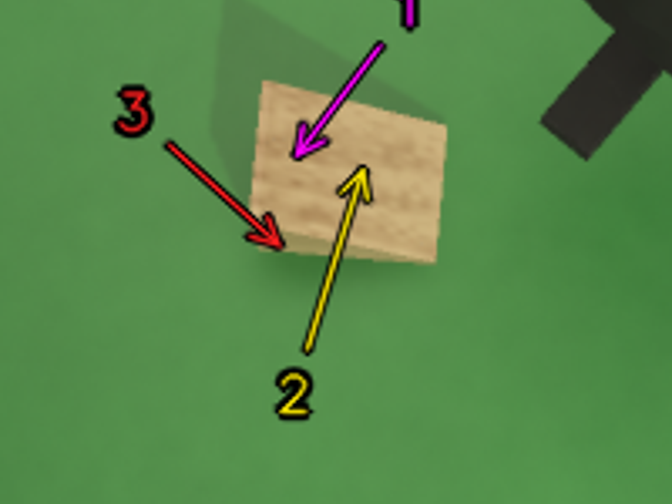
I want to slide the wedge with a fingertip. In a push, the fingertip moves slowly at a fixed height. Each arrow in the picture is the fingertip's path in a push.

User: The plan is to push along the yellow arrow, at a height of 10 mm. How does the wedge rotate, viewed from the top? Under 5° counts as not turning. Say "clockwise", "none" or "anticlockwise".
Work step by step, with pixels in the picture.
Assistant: The push goes from (307, 349) to (362, 170).
In the picture, it goes mostly up.
The center of mass is at (327, 177).
The push's line passes right of the center of mass.
Pushing up, right of the center of mass, turns it counterclockwise.
Answer: anticlockwise
